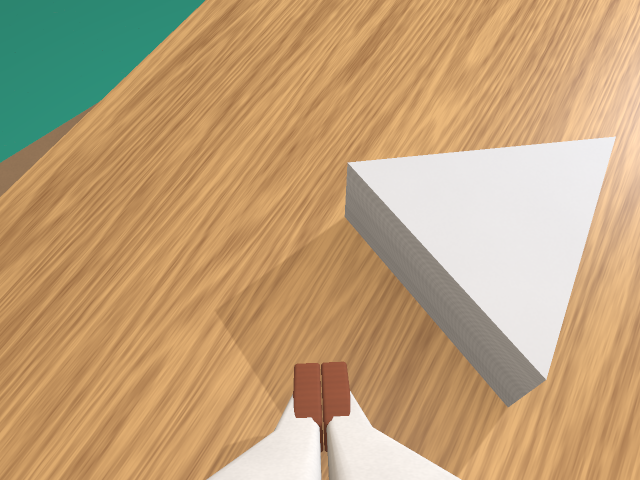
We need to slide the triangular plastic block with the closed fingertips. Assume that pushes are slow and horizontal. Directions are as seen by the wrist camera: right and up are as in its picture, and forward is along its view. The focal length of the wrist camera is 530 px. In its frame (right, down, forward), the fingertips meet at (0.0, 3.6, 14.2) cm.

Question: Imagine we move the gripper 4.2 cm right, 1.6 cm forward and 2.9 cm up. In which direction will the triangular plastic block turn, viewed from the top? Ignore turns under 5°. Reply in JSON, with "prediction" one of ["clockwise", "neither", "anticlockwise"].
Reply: {"prediction": "neither"}

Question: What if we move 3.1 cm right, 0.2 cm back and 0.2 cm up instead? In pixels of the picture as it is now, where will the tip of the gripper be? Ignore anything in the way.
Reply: (439, 370)
